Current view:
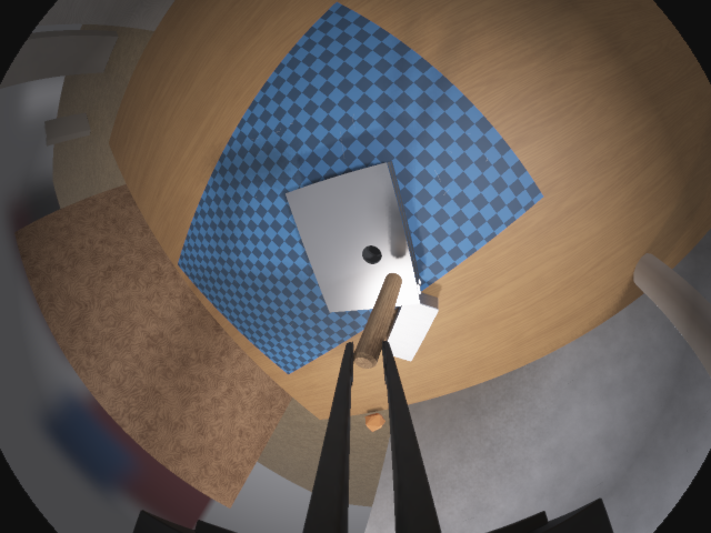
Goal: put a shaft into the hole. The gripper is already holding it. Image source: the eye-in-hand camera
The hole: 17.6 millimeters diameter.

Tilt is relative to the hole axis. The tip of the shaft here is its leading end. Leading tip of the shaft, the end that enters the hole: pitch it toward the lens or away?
Away

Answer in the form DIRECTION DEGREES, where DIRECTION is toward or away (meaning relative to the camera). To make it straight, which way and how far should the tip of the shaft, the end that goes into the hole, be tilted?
away 7

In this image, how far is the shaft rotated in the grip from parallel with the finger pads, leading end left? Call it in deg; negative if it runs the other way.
-18

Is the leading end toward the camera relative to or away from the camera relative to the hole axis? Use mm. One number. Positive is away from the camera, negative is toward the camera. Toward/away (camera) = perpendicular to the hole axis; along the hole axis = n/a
3.2

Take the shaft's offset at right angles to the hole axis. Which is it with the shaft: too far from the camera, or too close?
Too far from the camera, 3.2 mm.

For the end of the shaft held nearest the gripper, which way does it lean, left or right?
left

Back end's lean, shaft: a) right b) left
b
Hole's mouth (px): [371, 255]
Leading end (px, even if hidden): [394, 278]
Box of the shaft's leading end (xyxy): [388, 273, 400, 283]
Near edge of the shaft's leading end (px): [396, 273]
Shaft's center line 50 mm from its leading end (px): [379, 321]
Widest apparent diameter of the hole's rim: 20 px
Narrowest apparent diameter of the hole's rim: 18 px
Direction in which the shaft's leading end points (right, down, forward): [0.32, -0.52, 0.80]
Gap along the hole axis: 19.2 mm
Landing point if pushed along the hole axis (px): [397, 268]
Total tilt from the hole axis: 7 degrees
